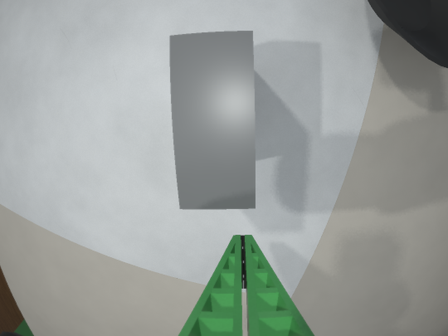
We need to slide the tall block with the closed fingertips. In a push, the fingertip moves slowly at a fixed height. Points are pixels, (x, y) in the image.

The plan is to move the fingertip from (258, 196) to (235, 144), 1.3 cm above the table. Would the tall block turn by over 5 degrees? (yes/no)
no
